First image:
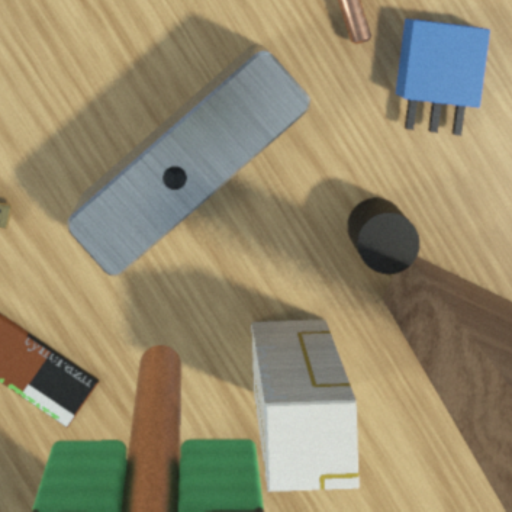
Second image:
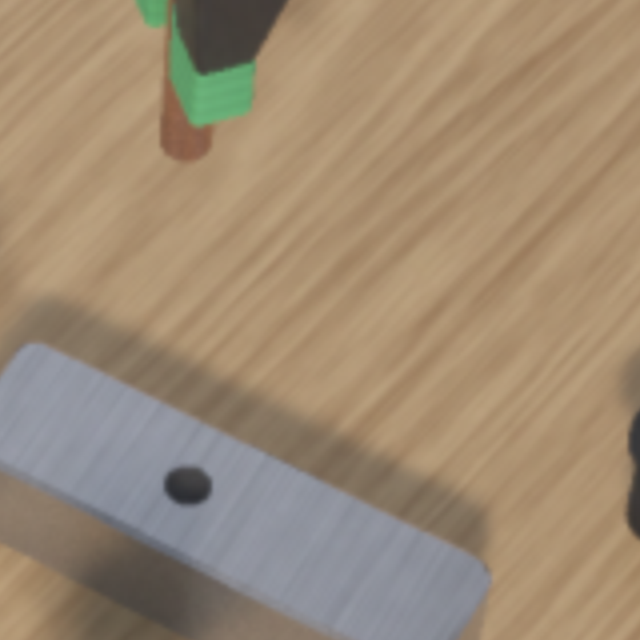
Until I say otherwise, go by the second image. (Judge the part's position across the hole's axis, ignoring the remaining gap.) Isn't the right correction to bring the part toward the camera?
No
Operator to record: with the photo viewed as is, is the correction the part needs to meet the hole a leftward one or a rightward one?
Rightward
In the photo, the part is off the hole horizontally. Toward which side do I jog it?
The right side
